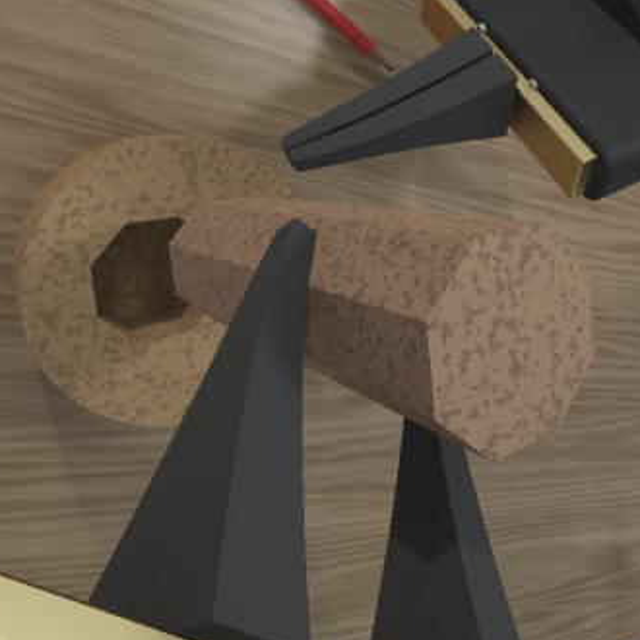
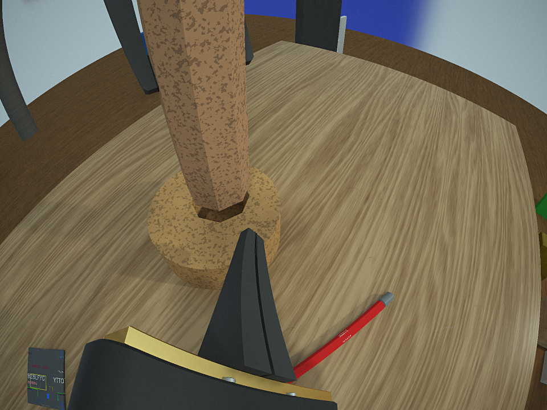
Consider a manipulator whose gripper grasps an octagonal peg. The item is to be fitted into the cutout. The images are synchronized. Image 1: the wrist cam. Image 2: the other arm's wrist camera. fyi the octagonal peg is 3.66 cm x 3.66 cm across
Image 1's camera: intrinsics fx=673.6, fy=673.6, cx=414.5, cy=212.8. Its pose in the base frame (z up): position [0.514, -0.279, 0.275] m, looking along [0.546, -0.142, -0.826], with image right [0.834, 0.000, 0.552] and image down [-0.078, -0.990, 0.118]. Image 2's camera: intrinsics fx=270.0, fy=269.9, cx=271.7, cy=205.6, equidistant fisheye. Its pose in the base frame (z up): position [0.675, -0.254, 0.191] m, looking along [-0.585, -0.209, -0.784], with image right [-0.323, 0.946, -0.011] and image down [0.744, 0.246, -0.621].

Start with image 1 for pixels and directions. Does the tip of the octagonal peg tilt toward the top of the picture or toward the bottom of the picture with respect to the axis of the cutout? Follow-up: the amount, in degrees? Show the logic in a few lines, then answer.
Tip at [231, 257]
50 mm back along its center line: [305, 278]
If it were straight, that would be at [296, 292]
The difference has a component of 11.7 px toward the top of the picture
At about 3.88 px/mm, that's 11.7 / 3.88 = 3.0 mm
Its rear end leans asin(3.0 / 50) = 3° that way, so its tip points toward the bottom of the picture
So: 3° down

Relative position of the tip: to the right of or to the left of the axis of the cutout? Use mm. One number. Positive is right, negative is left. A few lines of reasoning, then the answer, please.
Tip at [231, 257], cutout at [160, 279]
Gap along the axis ≈ 33.7 mm
Pushed straight in, it lands at [199, 241]
Its miss has a component of 41.9 px right
Scale that way ≈ 2.96 px/mm
Offset = 41.9 / 2.96 = 14.2 mm
So: 14.2

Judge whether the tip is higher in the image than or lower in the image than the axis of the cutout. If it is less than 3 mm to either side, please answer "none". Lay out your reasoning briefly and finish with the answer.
Tip at [231, 257], cutout at [160, 279]
Gap along the axis ≈ 33.7 mm
Pushed straight in, it lands at [199, 241]
Its miss has a component of 33.8 px toward the top of the picture
Scale that way ≈ 2.81 px/mm
Offset = 33.8 / 2.81 = 12.0 mm
So: Higher

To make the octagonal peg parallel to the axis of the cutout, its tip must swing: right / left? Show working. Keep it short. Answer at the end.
Tip at [231, 257]
50 mm back along its center line: [305, 278]
If it were straight, that would be at [296, 292]
The difference has a component of 10.0 px right
At about 3.72 px/mm, that's 10.0 / 3.72 = 2.7 mm
Its rear end leans asin(2.7 / 50) = 3° that way, so its tip points left
So: Right
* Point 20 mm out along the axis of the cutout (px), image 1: [174, 292]
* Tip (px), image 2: [218, 184]
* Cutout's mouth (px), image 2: [220, 198]
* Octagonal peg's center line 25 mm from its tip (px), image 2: [213, 155]
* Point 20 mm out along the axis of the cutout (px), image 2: [215, 179]
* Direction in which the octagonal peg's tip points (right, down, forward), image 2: [-0.03, 0.56, 0.83]
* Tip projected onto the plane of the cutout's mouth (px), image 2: [226, 216]
